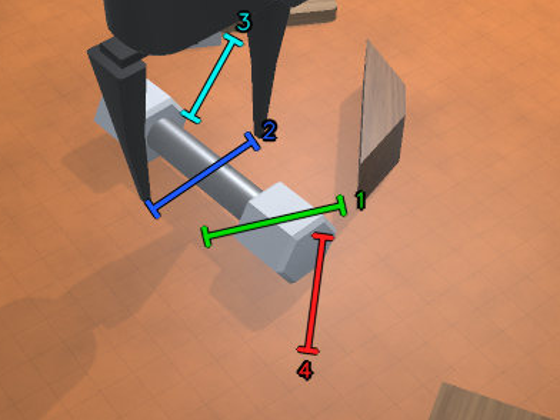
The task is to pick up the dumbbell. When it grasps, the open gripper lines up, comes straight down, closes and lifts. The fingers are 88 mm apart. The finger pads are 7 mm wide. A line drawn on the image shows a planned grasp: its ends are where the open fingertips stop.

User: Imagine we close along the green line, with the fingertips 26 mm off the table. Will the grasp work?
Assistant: No.
